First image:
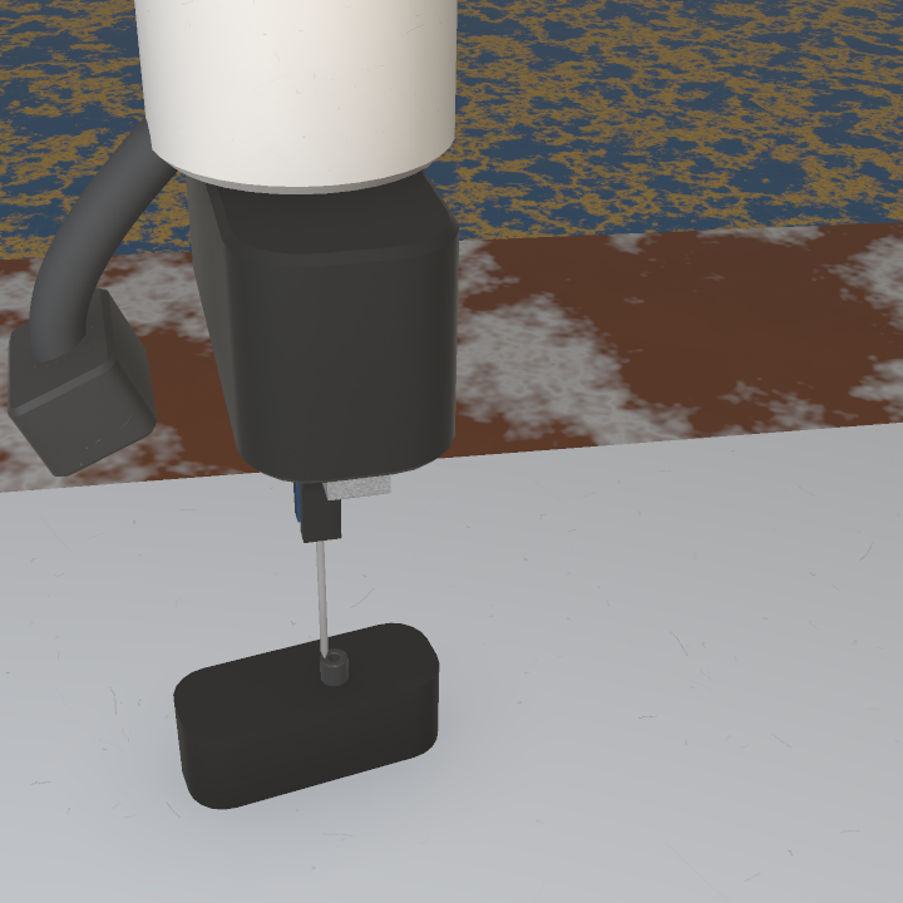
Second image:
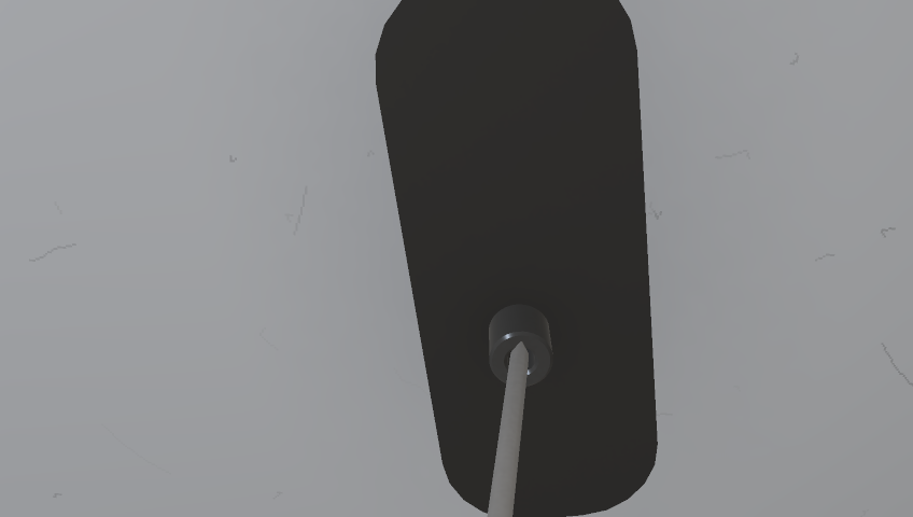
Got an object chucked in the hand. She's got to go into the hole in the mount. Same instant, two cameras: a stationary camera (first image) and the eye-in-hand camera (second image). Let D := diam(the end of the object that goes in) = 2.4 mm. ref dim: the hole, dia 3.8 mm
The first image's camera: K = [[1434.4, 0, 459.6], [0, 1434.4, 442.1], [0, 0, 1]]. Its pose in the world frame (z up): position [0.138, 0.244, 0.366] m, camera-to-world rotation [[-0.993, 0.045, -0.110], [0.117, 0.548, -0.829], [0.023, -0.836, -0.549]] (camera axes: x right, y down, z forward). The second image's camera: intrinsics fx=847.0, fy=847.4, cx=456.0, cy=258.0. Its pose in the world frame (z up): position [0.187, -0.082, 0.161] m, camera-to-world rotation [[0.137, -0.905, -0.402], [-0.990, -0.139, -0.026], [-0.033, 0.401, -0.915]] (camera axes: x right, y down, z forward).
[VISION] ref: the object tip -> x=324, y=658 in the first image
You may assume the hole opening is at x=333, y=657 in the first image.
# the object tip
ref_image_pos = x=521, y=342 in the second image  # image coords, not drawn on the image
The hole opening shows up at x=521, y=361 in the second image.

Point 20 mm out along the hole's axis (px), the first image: x=332, y=607
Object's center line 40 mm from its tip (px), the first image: x=320, y=565
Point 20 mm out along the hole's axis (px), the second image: x=527, y=452
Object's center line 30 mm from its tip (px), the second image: x=503, y=484
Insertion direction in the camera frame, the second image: [0.03, -0.40, 0.92]
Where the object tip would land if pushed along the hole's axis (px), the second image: x=521, y=342
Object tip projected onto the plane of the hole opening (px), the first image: x=324, y=658
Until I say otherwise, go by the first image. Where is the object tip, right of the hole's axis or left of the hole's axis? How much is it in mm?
Left, 2.9 mm
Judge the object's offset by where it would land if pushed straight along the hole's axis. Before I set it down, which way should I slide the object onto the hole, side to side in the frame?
Right
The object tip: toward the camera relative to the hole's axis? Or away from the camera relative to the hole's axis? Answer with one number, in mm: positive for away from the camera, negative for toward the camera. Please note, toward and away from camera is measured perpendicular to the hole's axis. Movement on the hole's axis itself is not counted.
-0.5
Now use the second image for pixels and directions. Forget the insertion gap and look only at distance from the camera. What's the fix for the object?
Move it away from the camera.
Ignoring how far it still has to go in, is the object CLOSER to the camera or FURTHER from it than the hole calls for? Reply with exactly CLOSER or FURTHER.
CLOSER
